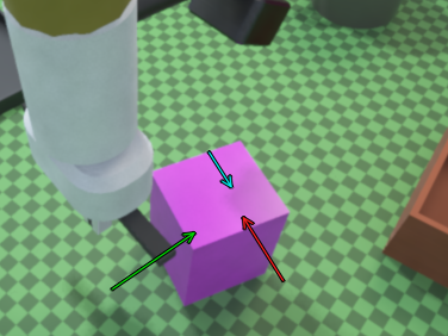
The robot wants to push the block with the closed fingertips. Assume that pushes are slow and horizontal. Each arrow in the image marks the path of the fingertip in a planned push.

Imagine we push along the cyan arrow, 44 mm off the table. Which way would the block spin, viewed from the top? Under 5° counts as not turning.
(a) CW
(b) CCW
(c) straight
a
